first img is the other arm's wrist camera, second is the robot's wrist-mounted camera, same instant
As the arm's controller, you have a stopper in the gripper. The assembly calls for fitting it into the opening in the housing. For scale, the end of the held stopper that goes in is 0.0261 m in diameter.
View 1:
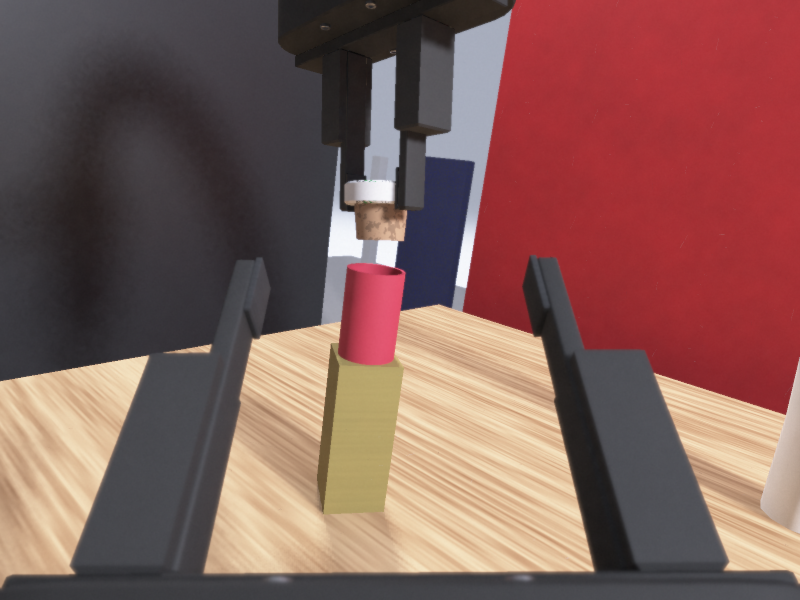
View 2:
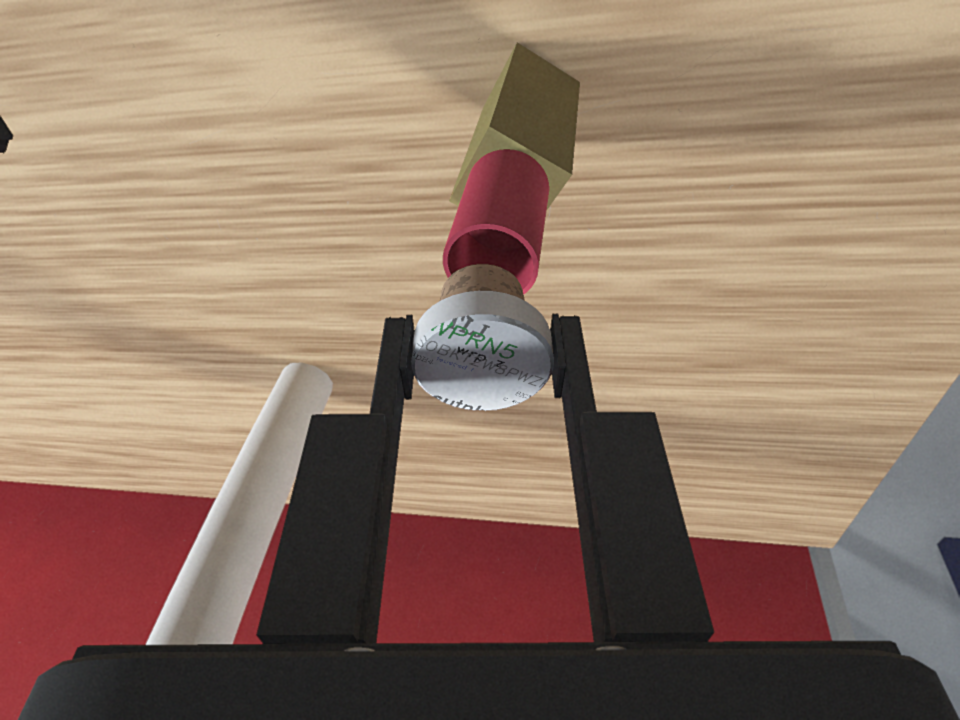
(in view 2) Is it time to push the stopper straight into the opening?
No. Swing the stopper's tail end 9° to the left, pivoting on its leading end. Then slide it straight in.
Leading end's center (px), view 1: (380, 240)
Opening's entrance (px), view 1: (376, 269)
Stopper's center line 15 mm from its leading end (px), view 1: (380, 210)
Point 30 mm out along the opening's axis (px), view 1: (383, 209)
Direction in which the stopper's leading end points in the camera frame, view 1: [-0.03, 0.99, 0.11]
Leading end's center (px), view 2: (482, 297)
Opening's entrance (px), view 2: (490, 266)
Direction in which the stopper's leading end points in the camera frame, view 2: [0.00, -0.74, 0.67]
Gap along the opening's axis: 14.8 mm
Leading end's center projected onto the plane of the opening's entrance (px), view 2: (489, 265)
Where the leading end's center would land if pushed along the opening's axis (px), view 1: (376, 269)
